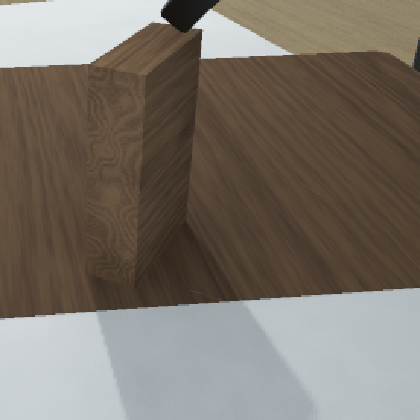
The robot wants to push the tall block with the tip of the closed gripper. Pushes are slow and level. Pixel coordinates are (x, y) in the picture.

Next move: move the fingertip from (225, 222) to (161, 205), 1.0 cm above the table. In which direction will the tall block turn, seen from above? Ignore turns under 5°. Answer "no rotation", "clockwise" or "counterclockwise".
counterclockwise
